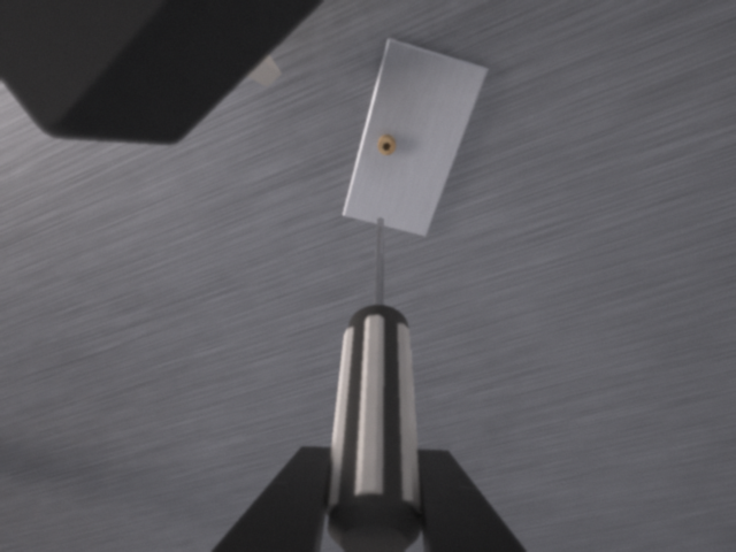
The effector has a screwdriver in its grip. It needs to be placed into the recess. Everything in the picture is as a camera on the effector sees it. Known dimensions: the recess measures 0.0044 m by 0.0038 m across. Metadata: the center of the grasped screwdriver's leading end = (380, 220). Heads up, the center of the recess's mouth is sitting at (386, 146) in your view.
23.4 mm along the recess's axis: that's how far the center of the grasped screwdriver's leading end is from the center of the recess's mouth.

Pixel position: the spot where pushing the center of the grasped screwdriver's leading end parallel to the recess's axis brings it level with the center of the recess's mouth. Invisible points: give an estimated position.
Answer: (381, 199)
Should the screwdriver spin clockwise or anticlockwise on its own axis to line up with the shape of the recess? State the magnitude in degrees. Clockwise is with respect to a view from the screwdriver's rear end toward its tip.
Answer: Unclear from this view: somewhere between 44 degrees clockwise and 8 degrees clockwise. I'd look again from closer, or from another side.
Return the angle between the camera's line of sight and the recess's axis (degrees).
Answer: 18 degrees
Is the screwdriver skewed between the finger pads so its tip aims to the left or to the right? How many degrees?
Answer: 0 degrees
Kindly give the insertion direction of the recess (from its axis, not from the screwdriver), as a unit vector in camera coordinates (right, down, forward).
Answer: [0.02, -0.55, 0.83]
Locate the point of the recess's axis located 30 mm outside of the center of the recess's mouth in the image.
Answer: (387, 169)
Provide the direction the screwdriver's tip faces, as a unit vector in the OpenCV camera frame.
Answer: [0.02, -0.55, 0.83]
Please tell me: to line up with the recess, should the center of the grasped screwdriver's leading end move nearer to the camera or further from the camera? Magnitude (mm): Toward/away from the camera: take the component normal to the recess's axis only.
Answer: Nearer, 27.3 mm
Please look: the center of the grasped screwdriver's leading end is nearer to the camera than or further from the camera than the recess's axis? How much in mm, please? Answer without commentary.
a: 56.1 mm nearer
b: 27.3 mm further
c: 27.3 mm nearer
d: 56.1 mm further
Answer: b
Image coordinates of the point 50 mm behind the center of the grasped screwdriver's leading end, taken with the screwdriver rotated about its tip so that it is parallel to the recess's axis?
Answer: (379, 278)
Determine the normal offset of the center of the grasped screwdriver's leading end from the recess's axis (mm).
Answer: 27.4 mm
